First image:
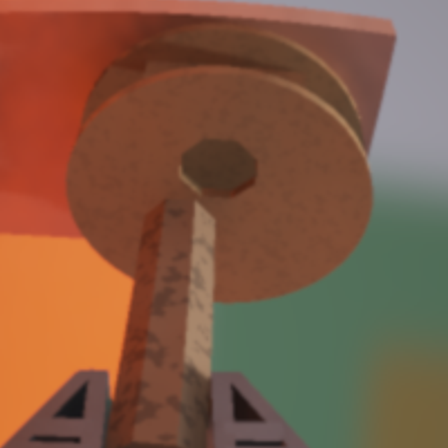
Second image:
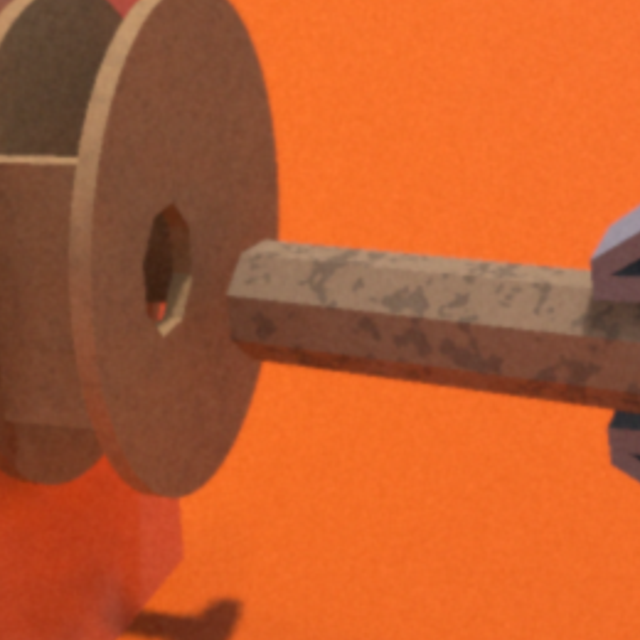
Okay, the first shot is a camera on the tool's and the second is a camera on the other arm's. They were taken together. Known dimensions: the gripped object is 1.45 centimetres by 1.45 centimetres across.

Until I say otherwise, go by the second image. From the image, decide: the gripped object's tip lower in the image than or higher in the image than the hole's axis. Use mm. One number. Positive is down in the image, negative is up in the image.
3.3
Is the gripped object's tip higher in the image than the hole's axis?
No
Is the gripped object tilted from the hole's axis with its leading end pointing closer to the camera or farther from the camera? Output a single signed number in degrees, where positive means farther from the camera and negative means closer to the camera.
12
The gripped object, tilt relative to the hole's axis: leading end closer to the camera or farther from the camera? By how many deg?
Farther, 12°
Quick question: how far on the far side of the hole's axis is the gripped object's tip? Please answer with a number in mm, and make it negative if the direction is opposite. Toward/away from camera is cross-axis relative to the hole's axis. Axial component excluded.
12.6
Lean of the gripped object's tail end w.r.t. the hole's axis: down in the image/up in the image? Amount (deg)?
Down, 3°
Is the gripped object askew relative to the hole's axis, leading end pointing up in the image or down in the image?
Up
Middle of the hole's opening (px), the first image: (218, 169)
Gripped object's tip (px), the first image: (179, 229)
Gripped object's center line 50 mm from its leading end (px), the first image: (160, 407)
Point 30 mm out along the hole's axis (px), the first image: (212, 278)
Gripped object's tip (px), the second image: (258, 299)
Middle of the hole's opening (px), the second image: (168, 268)
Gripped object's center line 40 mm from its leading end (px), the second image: (551, 333)
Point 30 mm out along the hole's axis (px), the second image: (403, 281)
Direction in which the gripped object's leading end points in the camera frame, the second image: [-0.80, -0.09, 0.59]
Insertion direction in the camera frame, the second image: [-0.91, -0.05, 0.42]
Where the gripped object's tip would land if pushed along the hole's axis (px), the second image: (202, 296)
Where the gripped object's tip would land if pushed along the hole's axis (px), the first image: (182, 204)
